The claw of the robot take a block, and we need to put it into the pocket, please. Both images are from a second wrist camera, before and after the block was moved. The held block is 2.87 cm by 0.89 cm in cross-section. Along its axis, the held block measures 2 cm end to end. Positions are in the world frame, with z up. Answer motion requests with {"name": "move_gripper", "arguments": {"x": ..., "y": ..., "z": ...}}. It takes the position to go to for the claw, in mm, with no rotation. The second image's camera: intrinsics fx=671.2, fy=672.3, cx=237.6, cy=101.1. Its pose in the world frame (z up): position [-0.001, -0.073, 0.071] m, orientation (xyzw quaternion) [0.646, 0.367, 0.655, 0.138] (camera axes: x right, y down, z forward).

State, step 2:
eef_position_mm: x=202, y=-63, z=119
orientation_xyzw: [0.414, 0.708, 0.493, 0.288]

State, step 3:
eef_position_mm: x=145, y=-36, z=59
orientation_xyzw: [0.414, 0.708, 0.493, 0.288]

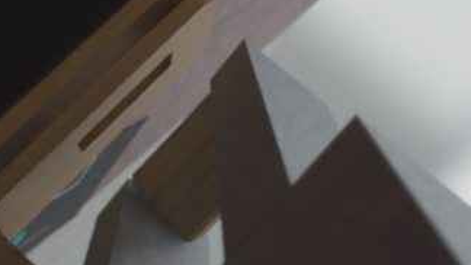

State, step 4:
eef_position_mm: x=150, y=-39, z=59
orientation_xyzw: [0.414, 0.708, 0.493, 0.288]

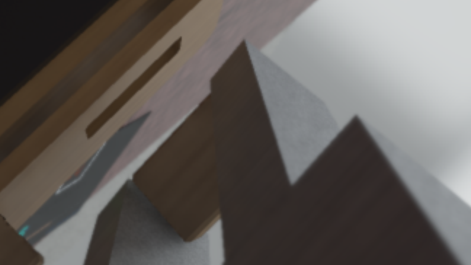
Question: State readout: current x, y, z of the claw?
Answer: x=150, y=-39, z=59
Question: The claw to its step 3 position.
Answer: {"name": "move_gripper", "arguments": {"x": 145, "y": -36, "z": 59}}
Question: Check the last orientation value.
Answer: [0.414, 0.708, 0.493, 0.288]
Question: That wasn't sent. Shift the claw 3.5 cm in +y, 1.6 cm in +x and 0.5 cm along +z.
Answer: {"name": "move_gripper", "arguments": {"x": 166, "y": -4, "z": 64}}
